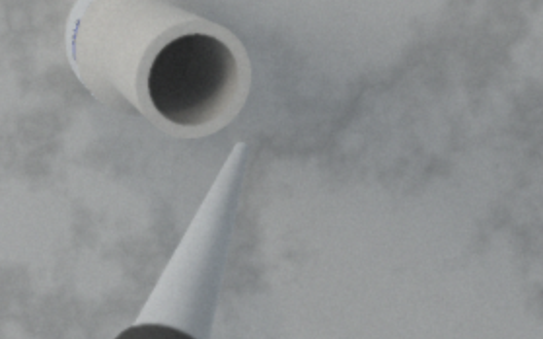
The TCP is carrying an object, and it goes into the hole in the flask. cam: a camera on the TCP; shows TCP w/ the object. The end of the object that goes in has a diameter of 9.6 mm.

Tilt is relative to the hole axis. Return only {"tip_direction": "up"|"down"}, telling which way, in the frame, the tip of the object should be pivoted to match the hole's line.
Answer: {"tip_direction": "down"}

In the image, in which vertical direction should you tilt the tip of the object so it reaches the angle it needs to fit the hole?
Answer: Down

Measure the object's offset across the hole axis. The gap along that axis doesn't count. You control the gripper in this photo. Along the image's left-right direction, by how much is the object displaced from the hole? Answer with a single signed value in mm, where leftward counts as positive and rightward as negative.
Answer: -6.5 mm

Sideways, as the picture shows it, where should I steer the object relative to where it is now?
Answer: Further left

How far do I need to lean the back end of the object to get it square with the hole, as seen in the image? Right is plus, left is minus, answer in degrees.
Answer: 19°

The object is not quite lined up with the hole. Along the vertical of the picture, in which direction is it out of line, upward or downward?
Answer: Downward

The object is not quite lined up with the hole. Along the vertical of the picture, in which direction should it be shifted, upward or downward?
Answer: Upward
